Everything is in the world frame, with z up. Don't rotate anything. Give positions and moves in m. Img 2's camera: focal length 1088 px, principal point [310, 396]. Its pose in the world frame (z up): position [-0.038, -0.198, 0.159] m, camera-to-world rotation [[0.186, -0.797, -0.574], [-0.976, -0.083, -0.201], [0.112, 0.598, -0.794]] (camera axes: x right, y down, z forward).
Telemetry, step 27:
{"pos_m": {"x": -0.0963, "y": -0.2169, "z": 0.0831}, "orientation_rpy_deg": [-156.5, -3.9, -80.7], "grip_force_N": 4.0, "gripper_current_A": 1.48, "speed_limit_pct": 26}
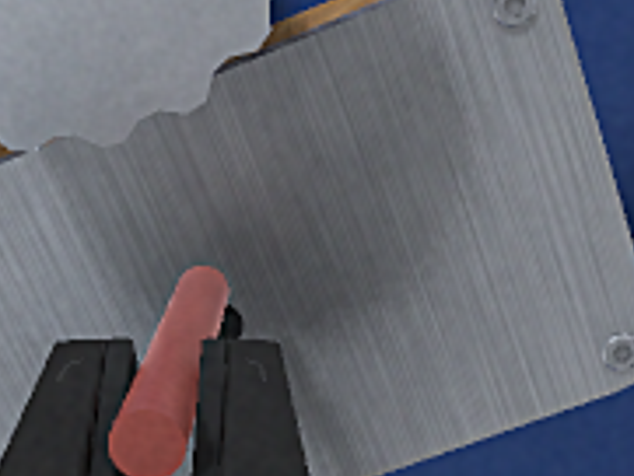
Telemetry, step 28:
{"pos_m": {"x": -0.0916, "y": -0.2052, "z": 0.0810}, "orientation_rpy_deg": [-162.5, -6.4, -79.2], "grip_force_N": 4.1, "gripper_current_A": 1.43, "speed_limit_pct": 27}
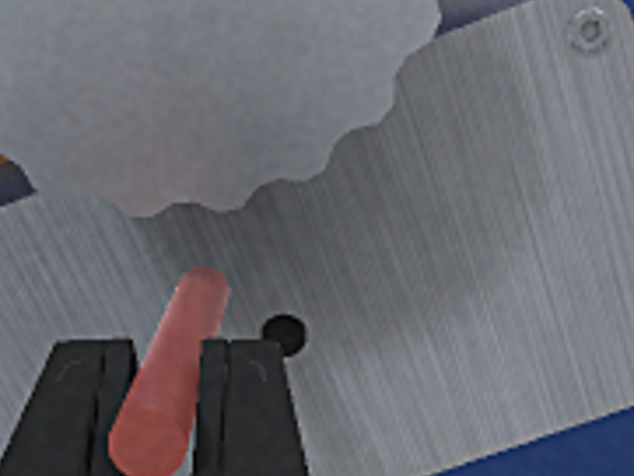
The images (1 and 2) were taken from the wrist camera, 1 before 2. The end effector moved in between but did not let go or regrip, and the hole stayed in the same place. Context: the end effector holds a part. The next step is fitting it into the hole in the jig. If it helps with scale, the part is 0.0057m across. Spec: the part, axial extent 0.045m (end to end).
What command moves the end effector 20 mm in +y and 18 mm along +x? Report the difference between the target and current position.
{"x": 0.0180, "y": 0.0200, "z": 0.0000}

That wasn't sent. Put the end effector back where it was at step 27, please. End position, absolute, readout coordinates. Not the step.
{"x": -0.0963, "y": -0.2169, "z": 0.0831}

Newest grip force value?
4.1 N
